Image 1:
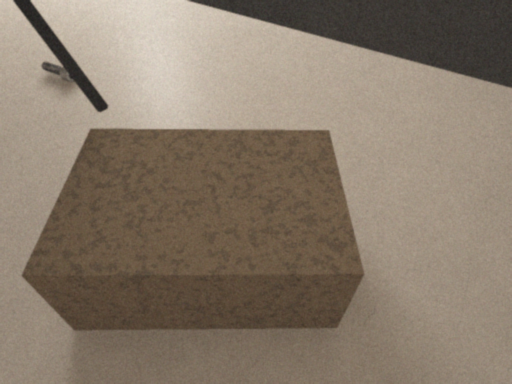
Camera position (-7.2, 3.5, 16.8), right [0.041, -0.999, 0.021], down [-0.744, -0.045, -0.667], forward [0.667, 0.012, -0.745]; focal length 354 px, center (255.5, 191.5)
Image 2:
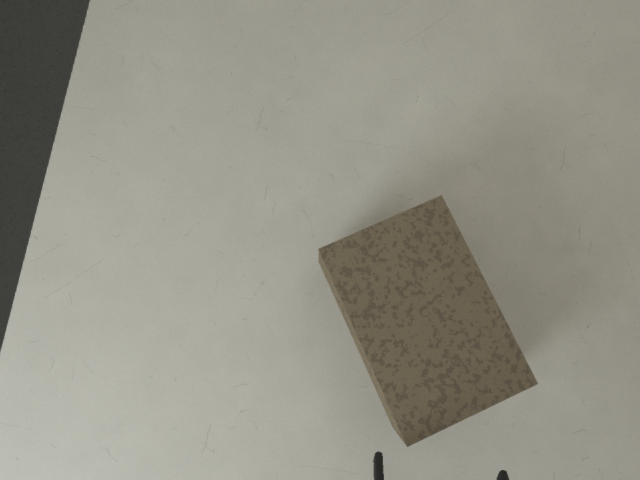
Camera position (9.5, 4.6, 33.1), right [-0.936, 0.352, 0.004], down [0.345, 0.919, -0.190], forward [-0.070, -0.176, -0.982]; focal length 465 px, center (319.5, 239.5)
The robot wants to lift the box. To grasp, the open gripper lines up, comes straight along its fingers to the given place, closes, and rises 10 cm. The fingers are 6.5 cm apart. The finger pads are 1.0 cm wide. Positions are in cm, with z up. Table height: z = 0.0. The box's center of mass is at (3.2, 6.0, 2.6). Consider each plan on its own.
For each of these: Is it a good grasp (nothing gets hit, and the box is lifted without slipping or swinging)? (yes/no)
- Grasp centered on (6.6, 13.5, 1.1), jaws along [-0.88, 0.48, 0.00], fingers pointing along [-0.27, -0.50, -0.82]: no
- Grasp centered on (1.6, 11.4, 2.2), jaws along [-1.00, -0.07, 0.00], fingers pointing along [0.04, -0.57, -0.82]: no
